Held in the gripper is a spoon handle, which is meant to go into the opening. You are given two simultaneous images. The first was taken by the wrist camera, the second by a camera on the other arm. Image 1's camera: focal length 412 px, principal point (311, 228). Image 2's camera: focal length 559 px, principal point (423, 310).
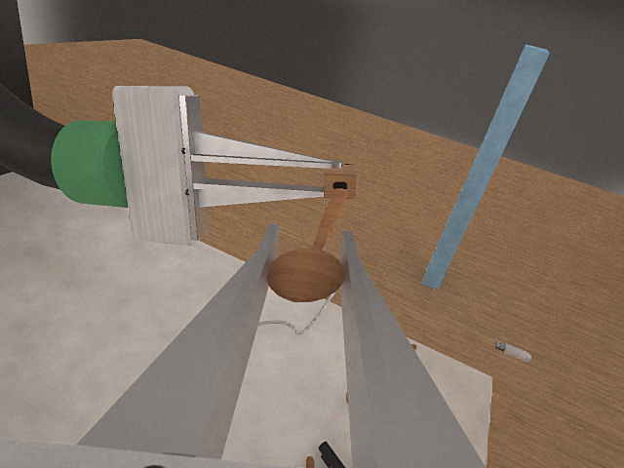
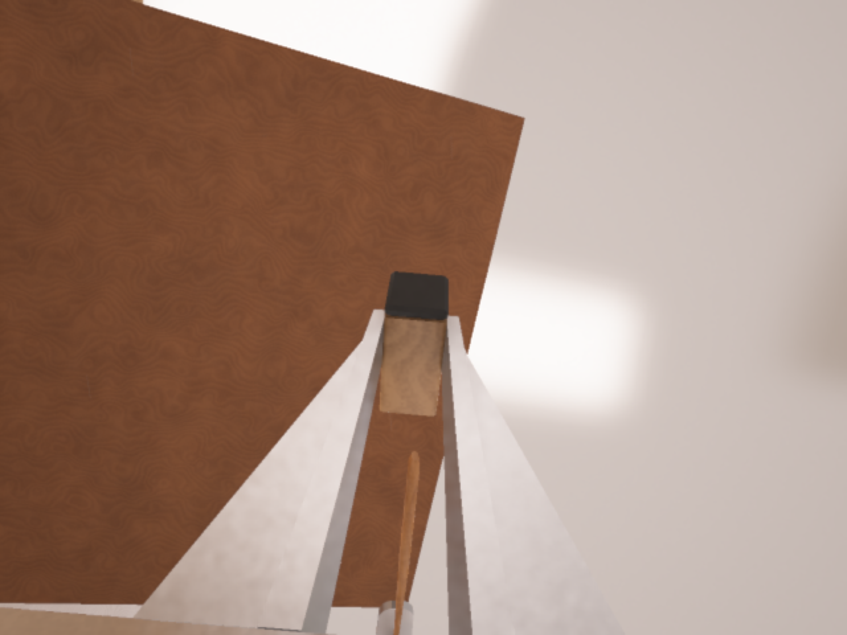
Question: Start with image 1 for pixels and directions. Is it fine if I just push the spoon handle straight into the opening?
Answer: Not yet. Tilt the spoon handle's tail end 8° to the right, pivoting on its leading end. Twist it 5° anticlockwise, as seen from its tail end. Shift the spoon handle 4.1 mm toward the bottom of the picture. Then guide it straight in.
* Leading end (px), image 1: (341, 190)
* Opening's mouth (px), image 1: (340, 186)
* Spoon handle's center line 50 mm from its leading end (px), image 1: (332, 213)
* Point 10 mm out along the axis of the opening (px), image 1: (340, 189)
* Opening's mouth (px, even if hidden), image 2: (409, 391)
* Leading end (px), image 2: (415, 455)
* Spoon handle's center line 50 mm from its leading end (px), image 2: (404, 556)
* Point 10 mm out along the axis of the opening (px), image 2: (407, 414)
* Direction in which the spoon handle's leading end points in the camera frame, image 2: [0.09, -0.91, -0.40]
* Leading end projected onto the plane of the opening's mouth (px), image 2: (421, 392)
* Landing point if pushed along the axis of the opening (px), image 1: (340, 180)
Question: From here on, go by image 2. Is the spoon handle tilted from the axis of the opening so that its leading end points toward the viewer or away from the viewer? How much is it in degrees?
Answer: Away, 8°
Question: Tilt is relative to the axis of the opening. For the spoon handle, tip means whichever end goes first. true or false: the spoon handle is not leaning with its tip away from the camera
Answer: false
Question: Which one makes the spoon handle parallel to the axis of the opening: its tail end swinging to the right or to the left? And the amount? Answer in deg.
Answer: 0°
